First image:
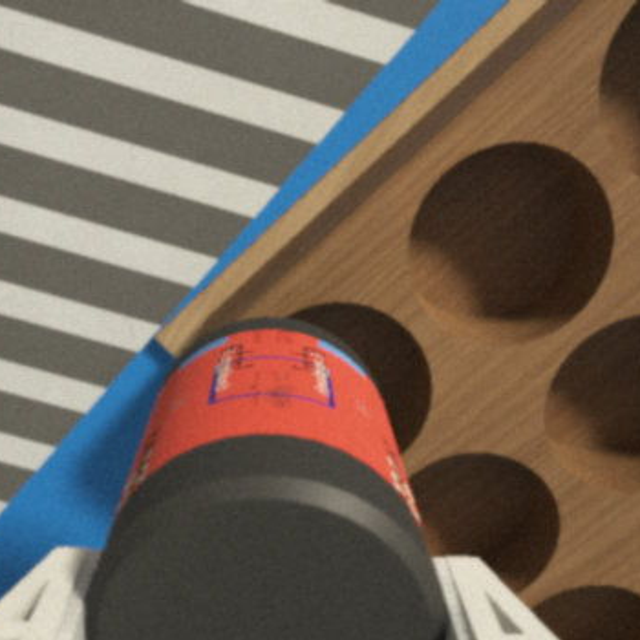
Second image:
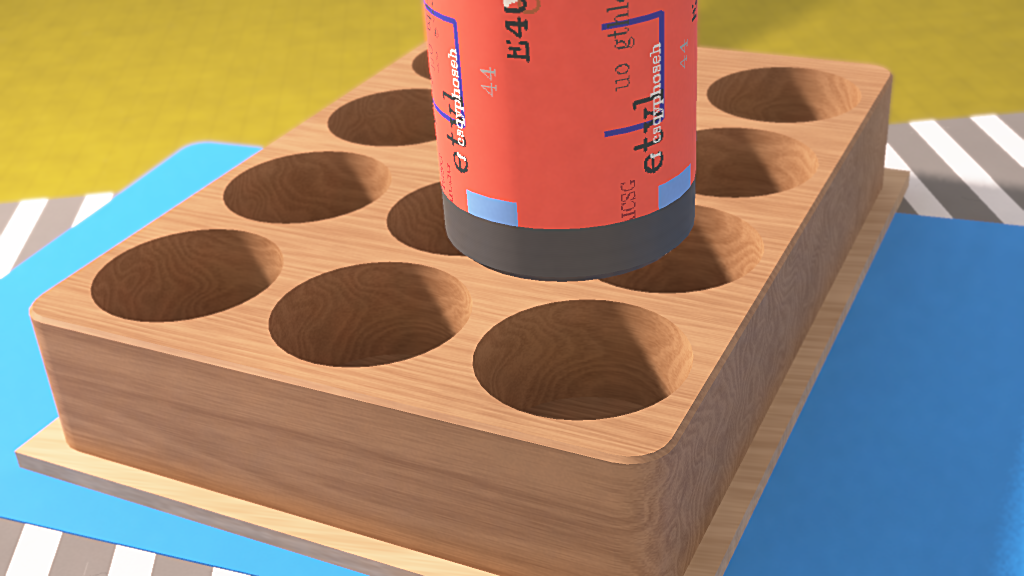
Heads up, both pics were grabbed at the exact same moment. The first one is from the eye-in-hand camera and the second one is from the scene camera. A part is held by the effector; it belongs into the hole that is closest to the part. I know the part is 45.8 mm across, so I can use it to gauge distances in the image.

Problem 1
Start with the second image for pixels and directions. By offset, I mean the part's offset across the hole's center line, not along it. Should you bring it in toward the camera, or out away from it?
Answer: Out away from it
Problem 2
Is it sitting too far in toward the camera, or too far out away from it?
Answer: Too far in toward the camera
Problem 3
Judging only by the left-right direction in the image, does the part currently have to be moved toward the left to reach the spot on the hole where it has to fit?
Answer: No
